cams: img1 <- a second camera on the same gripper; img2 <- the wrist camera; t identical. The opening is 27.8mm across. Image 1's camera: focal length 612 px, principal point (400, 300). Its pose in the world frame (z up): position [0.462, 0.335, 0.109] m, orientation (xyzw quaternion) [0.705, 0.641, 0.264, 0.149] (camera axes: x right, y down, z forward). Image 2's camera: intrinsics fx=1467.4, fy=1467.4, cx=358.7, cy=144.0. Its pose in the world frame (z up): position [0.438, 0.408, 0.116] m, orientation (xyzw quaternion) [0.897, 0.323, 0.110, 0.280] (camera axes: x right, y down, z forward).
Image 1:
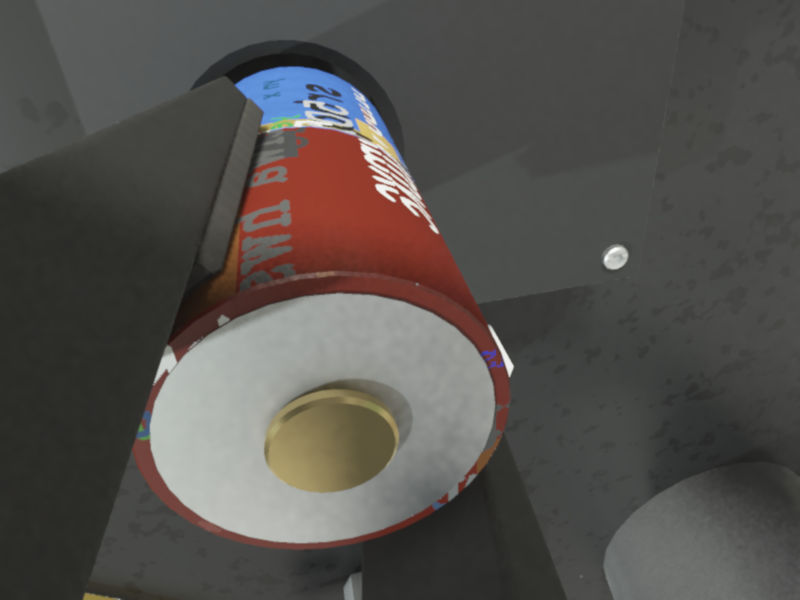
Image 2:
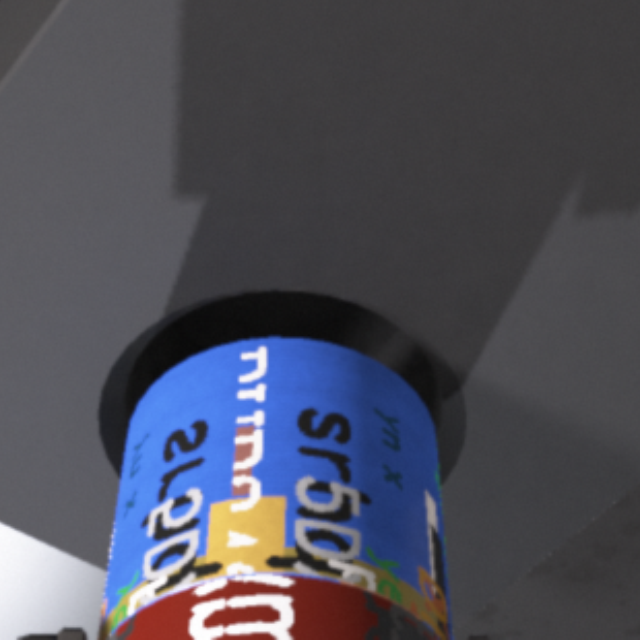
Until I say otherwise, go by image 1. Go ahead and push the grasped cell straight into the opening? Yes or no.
Yes. It's lined up and straight, so push it straight in.
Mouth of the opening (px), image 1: (293, 161)
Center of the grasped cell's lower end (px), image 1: (297, 166)
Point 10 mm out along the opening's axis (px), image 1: (296, 189)
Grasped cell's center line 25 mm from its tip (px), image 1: (308, 257)
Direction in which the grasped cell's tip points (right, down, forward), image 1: [-0.18, -0.55, 0.81]
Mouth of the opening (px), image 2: (283, 427)
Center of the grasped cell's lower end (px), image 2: (282, 448)
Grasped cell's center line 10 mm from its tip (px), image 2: (279, 543)
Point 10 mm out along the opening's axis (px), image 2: (279, 518)
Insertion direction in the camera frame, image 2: [-0.02, -0.57, 0.82]
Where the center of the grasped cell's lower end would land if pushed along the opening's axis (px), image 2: (283, 422)
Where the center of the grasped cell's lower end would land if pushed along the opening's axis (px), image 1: (296, 158)

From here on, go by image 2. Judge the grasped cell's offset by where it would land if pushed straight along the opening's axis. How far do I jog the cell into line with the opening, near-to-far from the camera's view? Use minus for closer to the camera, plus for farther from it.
+1 mm

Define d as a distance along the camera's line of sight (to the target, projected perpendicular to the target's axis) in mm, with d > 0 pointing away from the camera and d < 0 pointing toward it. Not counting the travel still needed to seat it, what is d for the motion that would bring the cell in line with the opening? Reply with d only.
1
